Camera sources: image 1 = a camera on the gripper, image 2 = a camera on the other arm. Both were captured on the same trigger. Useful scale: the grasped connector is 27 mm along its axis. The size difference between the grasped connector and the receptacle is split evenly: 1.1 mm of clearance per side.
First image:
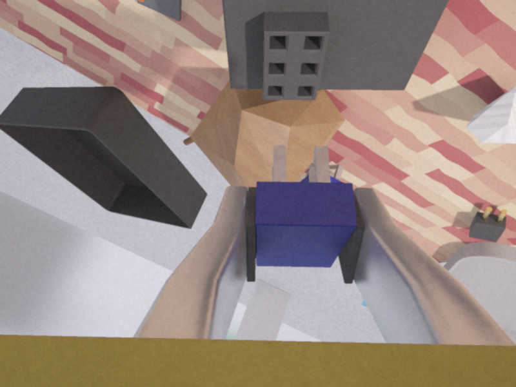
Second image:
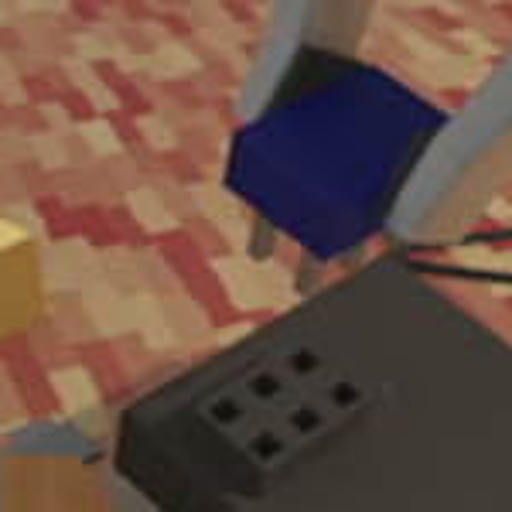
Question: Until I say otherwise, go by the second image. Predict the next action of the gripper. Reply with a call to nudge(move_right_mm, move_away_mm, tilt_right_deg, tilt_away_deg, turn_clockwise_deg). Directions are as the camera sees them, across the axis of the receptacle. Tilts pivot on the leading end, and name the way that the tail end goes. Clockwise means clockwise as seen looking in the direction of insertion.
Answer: nudge(-0.1, 0.2, 0, 0, 0)
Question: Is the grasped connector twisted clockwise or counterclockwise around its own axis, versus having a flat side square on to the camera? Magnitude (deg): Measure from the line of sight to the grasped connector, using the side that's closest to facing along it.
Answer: 33° clockwise
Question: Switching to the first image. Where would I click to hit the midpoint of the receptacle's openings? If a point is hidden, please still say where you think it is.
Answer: (292, 70)
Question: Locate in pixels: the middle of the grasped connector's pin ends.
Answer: (296, 169)
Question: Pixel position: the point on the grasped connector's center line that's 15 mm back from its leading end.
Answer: (297, 212)
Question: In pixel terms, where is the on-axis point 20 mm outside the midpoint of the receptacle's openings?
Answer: (293, 112)
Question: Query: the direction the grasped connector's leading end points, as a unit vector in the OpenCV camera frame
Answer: [0.02, -0.89, 0.45]
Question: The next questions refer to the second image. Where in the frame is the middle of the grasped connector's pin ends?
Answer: (325, 247)
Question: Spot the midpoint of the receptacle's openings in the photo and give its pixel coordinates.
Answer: (284, 400)
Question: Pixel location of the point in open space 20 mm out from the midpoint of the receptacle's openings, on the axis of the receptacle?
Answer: (302, 332)
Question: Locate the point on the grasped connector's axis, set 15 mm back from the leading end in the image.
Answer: (342, 184)
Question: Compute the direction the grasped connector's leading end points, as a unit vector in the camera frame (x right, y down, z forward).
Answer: [-0.16, 0.65, 0.74]
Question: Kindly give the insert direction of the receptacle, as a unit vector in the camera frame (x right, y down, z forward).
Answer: [-0.16, 0.65, 0.74]
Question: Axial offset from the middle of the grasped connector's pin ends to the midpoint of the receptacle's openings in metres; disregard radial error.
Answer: 0.0429 m
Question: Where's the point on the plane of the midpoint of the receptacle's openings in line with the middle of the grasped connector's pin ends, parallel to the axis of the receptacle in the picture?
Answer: (284, 400)
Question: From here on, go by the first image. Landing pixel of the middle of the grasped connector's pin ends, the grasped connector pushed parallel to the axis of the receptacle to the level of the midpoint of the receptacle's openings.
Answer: (293, 70)
